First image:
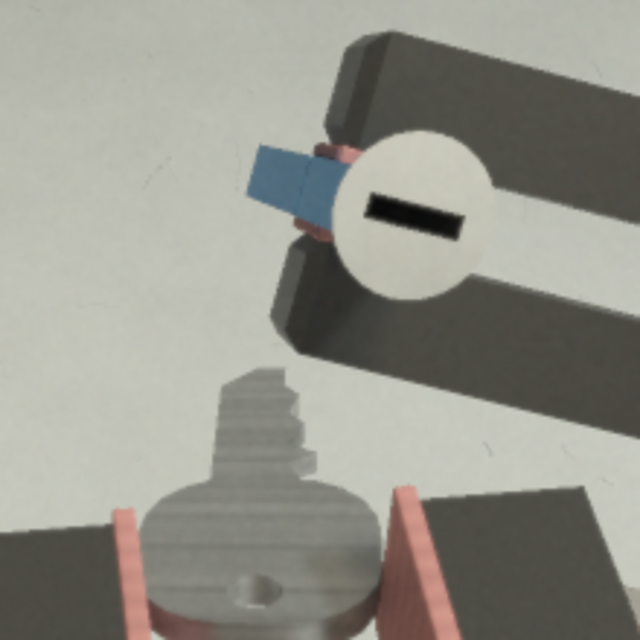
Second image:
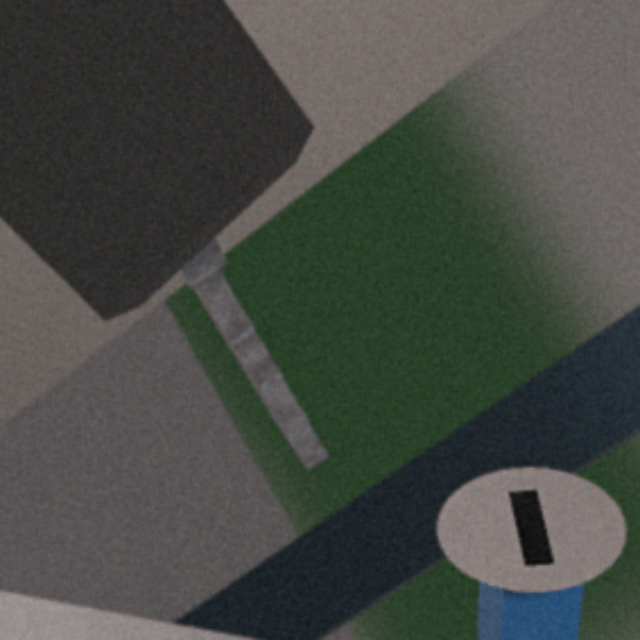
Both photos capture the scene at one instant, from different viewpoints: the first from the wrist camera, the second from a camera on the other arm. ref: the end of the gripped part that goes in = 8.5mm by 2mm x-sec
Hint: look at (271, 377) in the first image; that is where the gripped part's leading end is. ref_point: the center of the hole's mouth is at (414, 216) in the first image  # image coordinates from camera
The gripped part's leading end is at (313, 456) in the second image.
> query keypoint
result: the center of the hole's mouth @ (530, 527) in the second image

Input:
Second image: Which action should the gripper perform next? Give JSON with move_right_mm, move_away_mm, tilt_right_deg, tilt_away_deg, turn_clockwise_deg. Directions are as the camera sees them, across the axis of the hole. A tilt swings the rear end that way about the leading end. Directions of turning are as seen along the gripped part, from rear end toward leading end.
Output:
{"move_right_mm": 17.0, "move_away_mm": -7.3, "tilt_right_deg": 23, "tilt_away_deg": -4, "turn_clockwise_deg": 18}
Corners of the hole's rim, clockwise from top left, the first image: (370, 191), (465, 216), (457, 241), (362, 217)
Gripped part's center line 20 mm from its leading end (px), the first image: (262, 507)
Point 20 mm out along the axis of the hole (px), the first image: (483, 237)
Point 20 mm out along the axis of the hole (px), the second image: (546, 292)
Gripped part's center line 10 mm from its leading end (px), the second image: (252, 355)
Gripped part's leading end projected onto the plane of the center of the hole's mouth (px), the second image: (315, 474)
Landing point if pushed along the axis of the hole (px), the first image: (267, 374)

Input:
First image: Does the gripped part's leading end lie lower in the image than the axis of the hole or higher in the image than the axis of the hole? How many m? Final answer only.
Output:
Lower, 0.0138 m

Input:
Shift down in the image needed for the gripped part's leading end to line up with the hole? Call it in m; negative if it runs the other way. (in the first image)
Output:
-0.0138
